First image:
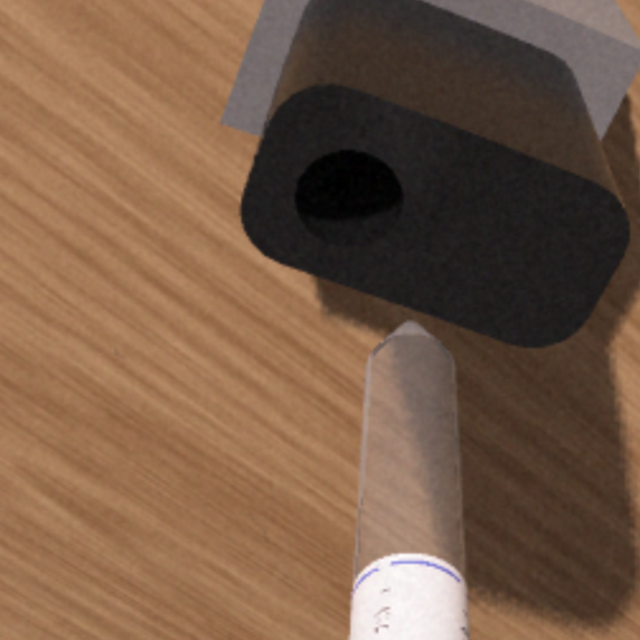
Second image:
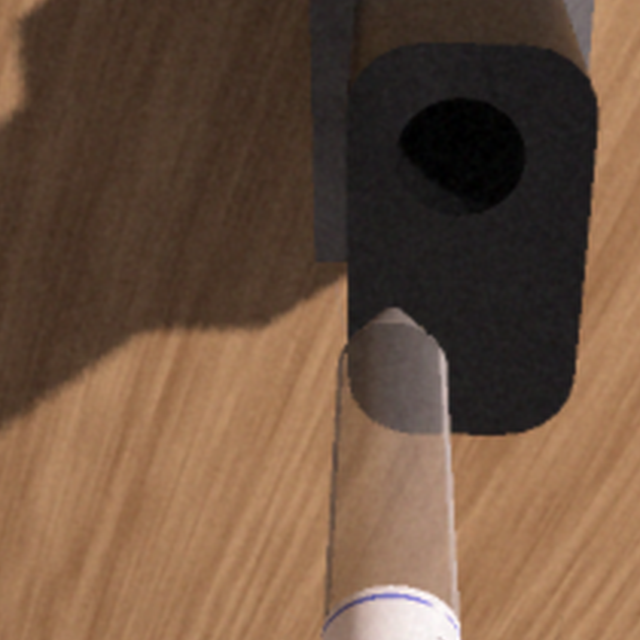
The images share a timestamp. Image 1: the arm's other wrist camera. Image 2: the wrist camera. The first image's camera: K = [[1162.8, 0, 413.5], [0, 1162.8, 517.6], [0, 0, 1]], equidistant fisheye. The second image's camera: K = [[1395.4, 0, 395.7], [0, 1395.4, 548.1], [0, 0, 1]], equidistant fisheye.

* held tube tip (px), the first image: (410,330)
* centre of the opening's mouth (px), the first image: (349,199)
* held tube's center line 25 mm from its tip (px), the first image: (410,436)
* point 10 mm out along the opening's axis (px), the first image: (345,229)
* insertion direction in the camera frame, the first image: [0.00, -0.65, 0.76]
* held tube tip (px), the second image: (392,318)
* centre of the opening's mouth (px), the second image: (460,157)
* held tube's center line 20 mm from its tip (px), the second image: (391,417)
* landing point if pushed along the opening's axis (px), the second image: (392,251)
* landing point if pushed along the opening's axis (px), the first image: (411,273)
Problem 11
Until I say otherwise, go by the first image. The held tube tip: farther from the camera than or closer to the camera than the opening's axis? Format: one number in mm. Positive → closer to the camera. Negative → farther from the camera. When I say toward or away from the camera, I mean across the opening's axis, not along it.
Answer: -11.8
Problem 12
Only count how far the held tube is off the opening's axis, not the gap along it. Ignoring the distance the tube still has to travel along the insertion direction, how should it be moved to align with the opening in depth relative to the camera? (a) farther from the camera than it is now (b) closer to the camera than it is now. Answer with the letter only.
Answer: b
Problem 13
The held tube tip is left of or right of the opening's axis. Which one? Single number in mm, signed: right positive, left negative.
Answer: +9.7
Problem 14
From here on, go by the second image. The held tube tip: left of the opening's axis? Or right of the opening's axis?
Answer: left
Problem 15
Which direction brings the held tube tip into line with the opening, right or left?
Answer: right
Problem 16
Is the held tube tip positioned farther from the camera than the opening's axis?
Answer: yes
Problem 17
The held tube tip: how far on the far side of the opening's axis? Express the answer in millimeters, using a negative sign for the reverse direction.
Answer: +12.5
